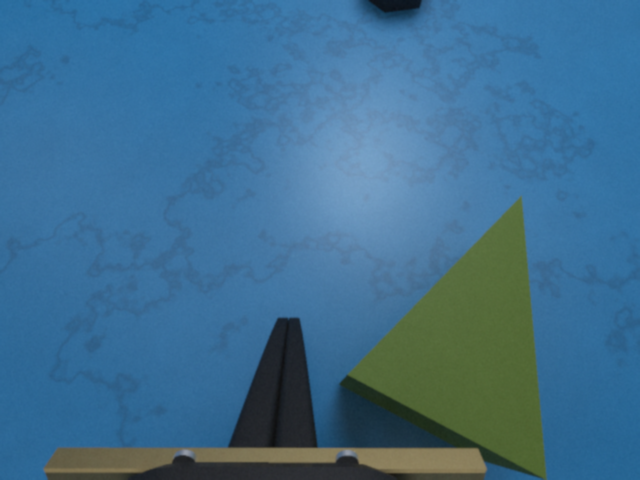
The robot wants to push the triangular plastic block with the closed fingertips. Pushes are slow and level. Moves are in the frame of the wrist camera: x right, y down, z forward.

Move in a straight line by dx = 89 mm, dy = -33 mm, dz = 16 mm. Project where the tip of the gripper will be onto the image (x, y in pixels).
(502, 236)

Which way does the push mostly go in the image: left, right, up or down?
right

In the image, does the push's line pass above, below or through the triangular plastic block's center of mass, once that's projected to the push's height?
Above it

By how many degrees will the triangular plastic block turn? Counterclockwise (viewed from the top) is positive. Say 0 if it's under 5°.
-31

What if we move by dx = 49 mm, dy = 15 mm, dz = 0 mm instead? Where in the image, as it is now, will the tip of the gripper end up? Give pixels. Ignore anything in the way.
(417, 361)

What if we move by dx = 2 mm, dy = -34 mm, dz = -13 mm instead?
(290, 231)
